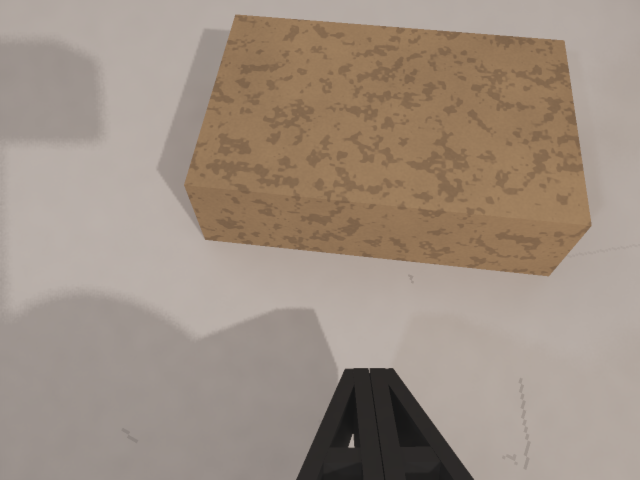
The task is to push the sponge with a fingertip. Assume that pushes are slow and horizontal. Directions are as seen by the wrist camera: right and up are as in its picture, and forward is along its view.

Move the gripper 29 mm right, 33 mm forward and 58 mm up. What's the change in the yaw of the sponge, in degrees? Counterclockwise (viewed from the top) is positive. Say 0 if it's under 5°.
23
